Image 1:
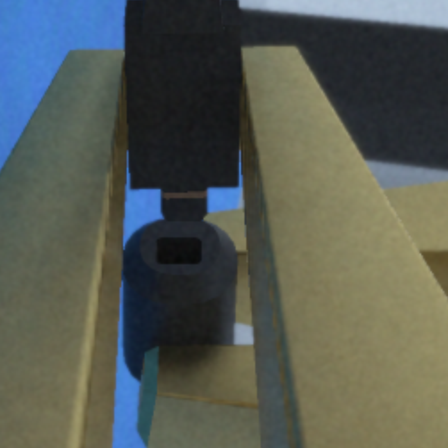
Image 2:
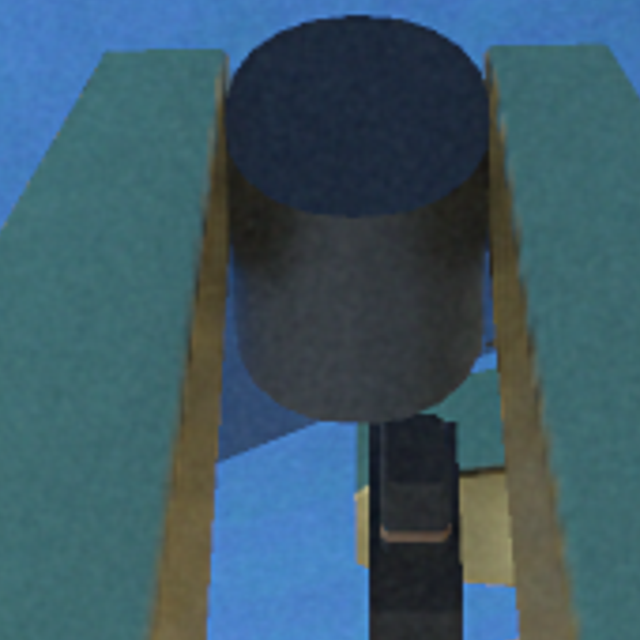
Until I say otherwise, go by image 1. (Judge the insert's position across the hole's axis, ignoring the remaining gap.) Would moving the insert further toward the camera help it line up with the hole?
No

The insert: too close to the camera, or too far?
Too close
